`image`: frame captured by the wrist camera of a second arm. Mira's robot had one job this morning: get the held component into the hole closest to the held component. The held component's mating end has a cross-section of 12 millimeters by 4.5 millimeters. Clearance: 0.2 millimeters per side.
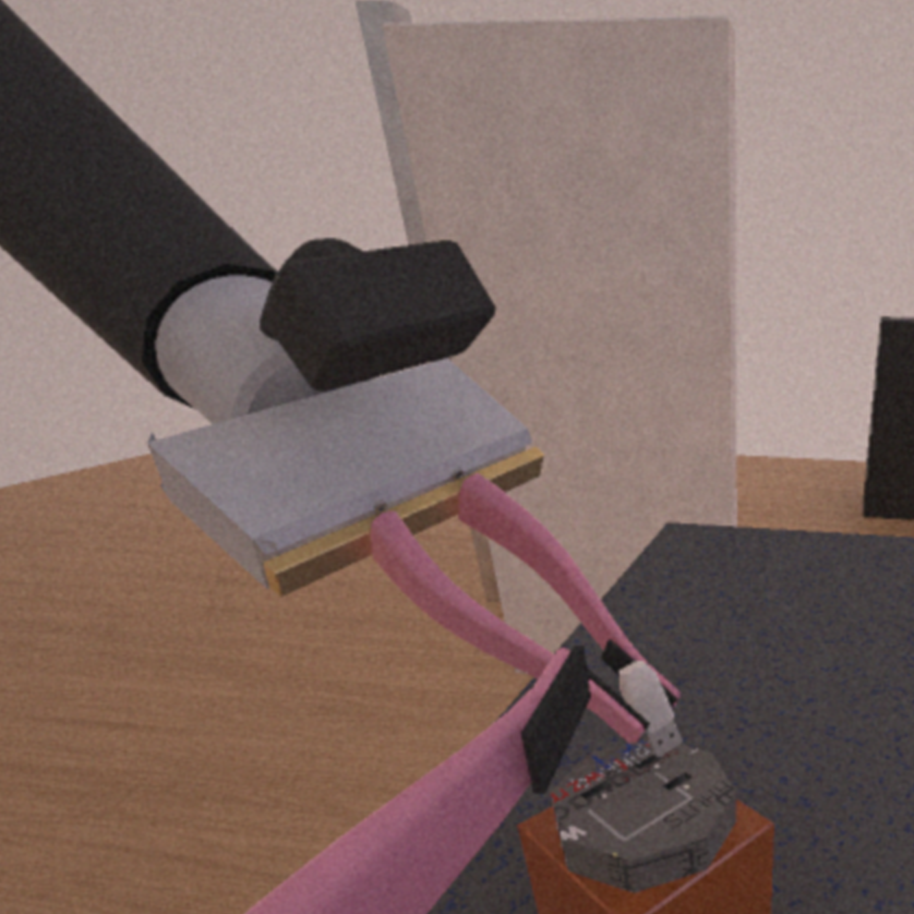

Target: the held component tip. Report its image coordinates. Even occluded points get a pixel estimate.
(668, 748)

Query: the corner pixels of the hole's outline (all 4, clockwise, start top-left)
(661, 785), (685, 771), (693, 777), (669, 791)

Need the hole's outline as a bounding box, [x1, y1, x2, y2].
[661, 771, 693, 791]

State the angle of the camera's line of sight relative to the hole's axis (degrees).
51°

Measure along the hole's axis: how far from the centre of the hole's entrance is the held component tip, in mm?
14.2 mm

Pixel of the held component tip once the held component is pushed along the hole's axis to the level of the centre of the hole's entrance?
(670, 776)

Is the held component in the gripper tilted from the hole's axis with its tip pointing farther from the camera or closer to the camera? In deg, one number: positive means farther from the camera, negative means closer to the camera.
-4

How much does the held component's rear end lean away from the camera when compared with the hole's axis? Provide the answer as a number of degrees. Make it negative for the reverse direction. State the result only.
+4

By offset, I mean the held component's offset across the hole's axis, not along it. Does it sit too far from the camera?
Yes.

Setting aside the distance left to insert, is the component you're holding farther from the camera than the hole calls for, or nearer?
Farther

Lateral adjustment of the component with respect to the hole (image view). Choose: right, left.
Right

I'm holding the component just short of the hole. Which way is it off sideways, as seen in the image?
Left.

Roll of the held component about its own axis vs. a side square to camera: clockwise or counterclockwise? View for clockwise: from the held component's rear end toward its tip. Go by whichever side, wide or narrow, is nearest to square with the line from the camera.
counterclockwise

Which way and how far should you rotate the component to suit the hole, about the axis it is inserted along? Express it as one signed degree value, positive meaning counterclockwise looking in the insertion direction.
+11°

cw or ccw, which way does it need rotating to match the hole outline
ccw

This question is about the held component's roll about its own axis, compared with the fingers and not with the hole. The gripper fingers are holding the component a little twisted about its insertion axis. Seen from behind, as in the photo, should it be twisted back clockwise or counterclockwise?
Counterclockwise

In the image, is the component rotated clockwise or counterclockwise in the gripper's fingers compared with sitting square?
clockwise

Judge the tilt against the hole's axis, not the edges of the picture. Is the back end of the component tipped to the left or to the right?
left
